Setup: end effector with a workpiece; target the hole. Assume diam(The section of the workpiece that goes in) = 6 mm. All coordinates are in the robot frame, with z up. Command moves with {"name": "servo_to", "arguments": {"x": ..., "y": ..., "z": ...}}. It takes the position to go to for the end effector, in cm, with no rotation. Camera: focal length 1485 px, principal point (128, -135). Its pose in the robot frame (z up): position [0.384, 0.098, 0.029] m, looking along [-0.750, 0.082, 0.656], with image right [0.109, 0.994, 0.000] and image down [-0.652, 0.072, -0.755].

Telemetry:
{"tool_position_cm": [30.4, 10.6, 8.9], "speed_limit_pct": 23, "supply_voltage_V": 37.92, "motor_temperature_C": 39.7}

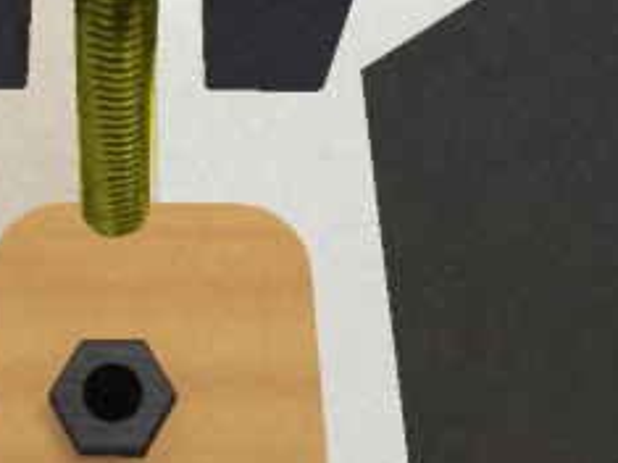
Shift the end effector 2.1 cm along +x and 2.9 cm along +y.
{"name": "servo_to", "arguments": {"x": 32.5, "y": 13.5, "z": 8.9}}
